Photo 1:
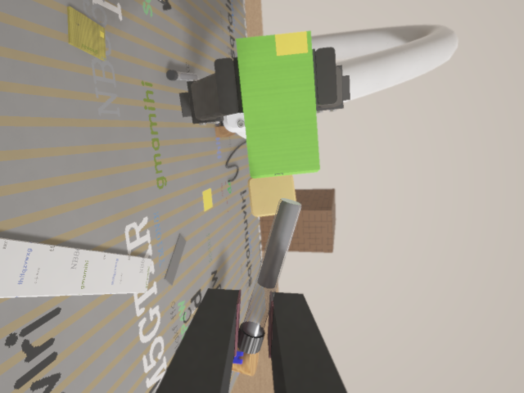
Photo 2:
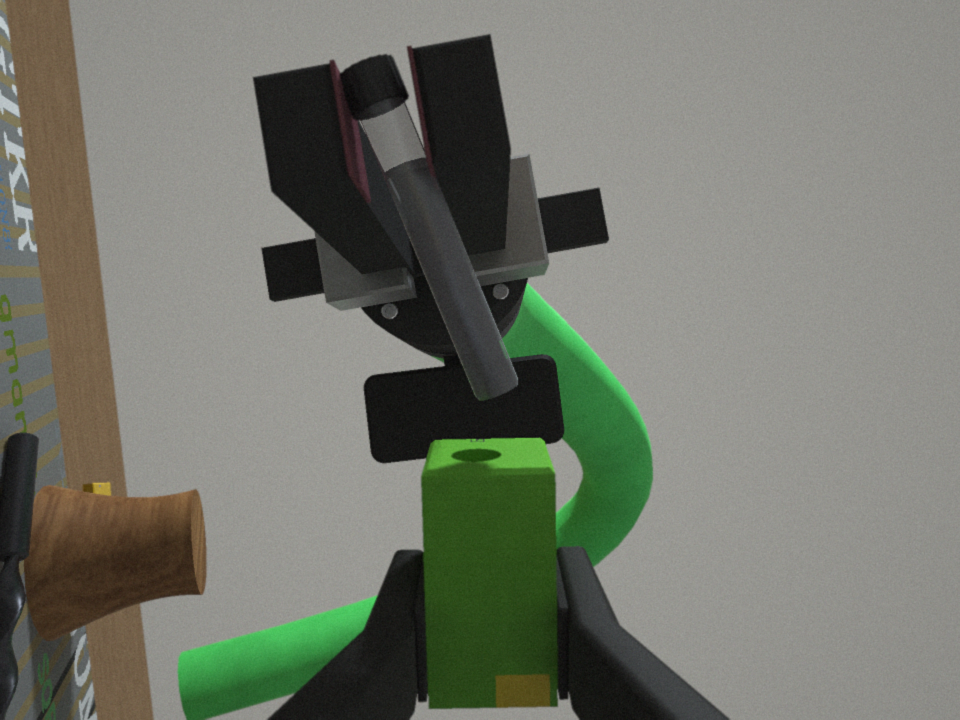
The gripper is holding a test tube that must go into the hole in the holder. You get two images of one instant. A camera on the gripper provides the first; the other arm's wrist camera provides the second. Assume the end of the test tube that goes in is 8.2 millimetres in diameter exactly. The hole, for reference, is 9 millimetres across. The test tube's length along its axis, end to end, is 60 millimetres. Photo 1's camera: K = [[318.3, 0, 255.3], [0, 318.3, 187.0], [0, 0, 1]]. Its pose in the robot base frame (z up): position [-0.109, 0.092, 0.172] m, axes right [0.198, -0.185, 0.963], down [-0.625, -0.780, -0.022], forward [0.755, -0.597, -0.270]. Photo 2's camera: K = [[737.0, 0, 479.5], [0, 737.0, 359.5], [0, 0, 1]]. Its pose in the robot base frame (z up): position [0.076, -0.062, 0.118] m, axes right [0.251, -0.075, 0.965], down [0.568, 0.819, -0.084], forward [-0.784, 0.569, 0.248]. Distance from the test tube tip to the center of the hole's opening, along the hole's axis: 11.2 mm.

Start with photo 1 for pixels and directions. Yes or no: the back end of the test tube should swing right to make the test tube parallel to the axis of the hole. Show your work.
Leading end at [290, 201]
50 mm back along its center line: [254, 323]
If it were straight, that would be at [301, 327]
The difference has a component of 46.2 px left
At about 2.58 px/mm, that's 46.2 / 2.58 = 17.9 mm
Its back end leans asin(17.9 / 50) = 21° that way, so its leading end points right
So: yes
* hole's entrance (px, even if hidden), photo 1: [276, 171]
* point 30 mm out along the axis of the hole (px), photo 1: [283, 250]
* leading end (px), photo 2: [498, 391]
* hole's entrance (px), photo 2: [476, 455]
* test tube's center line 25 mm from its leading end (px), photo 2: [444, 260]
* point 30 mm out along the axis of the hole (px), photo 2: [472, 286]
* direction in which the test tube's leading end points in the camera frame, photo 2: [0.38, 0.92, 0.12]
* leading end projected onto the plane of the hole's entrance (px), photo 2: [499, 453]
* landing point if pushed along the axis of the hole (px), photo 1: [288, 170]
